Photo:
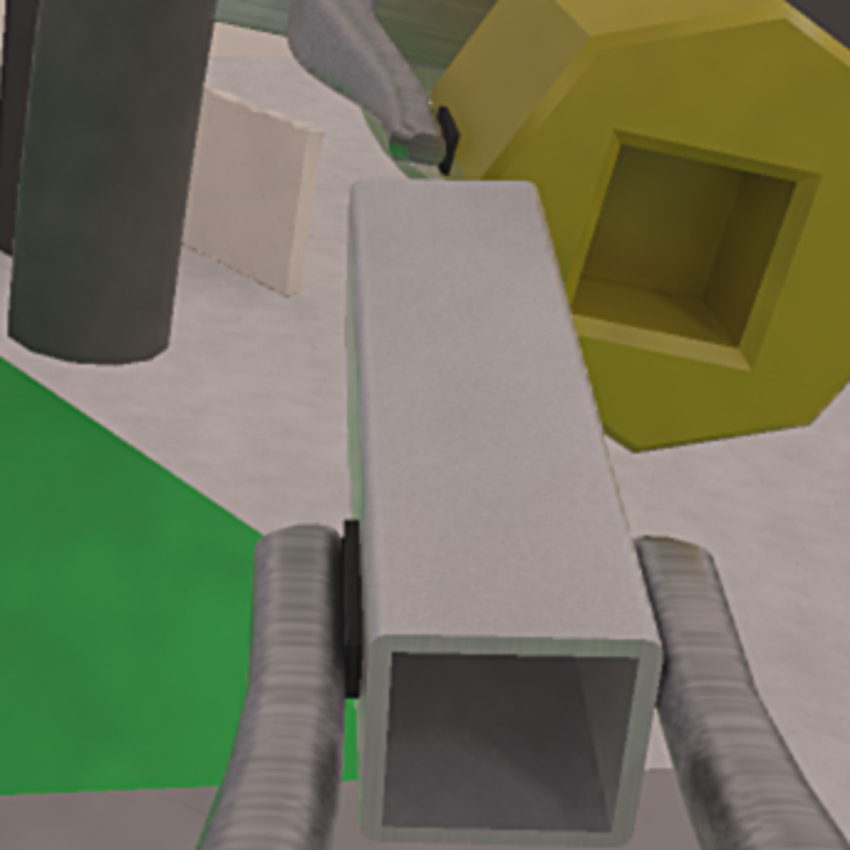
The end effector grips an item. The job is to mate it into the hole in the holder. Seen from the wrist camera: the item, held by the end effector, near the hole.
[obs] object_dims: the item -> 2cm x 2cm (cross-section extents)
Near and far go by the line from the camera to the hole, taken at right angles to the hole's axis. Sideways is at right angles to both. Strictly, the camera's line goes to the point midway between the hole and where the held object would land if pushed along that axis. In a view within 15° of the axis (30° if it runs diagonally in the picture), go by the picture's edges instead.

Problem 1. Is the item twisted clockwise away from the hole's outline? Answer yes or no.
No
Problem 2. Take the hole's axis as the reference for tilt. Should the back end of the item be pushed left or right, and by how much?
Right, 6.2°
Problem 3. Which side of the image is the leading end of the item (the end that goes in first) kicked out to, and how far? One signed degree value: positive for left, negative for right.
-6.2°
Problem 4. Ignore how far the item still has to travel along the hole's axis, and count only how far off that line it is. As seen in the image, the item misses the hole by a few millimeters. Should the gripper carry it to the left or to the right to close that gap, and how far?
To the right, 25 mm
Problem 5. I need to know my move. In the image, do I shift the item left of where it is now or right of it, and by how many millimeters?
Right of it, 25 mm
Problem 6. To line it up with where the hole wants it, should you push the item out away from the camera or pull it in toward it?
Push out
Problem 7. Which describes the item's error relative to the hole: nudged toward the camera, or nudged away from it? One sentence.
It's nudged toward the camera.
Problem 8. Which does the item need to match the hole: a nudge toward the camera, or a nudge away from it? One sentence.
It needs a nudge away from the camera.
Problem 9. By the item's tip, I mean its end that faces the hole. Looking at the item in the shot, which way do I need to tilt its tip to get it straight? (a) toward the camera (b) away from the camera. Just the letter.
b
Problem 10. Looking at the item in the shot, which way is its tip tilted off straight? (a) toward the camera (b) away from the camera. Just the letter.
a
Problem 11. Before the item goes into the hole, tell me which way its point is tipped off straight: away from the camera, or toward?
Toward
